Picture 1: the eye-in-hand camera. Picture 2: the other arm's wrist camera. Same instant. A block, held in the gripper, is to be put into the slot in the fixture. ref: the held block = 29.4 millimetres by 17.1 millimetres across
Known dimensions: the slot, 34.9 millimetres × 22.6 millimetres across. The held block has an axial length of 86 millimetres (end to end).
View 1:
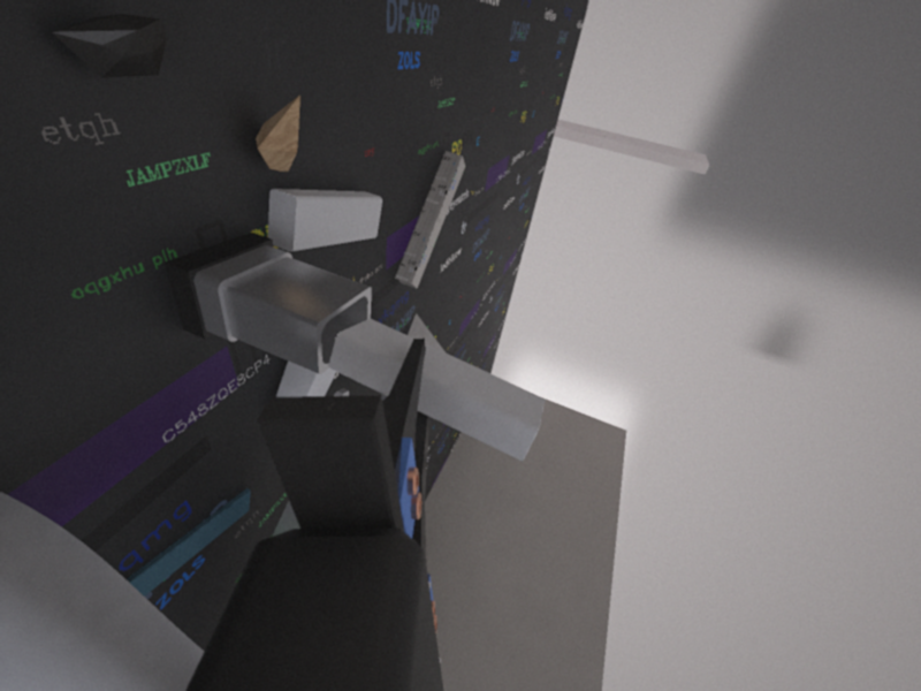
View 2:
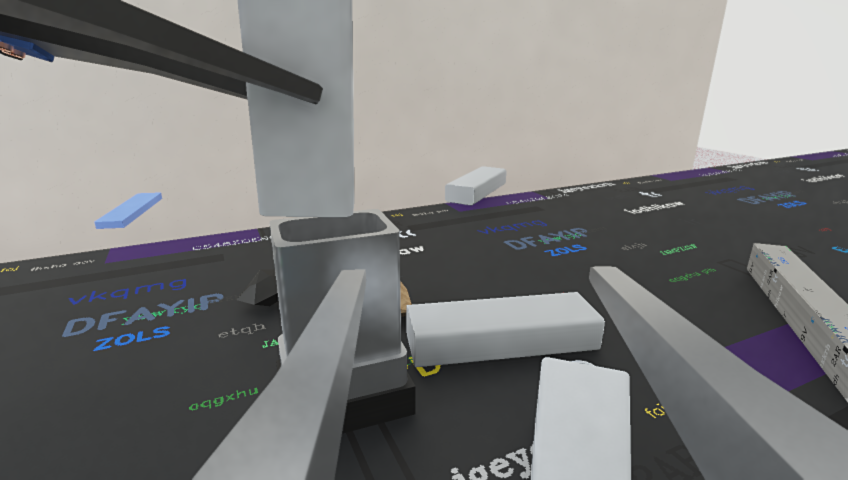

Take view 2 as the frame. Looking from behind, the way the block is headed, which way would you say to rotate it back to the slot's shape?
Counterclockwise.

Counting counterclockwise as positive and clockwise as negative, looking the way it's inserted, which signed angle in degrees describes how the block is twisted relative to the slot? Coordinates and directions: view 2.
-15.8°

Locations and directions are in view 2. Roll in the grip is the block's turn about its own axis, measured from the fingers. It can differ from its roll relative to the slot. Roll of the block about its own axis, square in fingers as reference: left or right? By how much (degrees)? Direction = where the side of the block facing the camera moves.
Left, 15.6 degrees

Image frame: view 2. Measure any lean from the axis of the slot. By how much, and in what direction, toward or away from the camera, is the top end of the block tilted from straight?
5.0° toward the camera

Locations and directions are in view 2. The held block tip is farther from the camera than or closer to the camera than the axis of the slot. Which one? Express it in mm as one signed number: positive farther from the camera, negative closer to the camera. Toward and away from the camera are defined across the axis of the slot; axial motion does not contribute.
-0.7

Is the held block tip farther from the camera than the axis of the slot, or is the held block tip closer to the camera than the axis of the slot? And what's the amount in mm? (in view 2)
Closer, 0.7 mm

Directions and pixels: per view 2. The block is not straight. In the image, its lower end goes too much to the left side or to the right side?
left
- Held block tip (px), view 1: (351, 341)
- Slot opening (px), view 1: (346, 329)
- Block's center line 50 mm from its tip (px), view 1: (454, 390)
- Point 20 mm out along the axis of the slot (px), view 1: (385, 344)
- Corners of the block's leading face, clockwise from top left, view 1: (336, 333), (372, 317), (362, 349), (327, 369)
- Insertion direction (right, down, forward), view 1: [-0.92, -0.35, 0.20]
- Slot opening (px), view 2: (332, 225)
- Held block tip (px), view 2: (309, 207)
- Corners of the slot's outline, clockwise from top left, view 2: (276, 221), (373, 211), (391, 230), (283, 244)
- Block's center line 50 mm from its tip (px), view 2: (300, 44)
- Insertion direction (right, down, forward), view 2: [0.00, 0.93, 0.36]
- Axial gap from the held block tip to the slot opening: 7.4 mm
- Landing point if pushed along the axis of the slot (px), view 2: (310, 228)
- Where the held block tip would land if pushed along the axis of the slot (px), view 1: (336, 336)

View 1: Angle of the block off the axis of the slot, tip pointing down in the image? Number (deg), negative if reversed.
-3.2

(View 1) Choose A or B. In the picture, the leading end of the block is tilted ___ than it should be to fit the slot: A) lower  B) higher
B
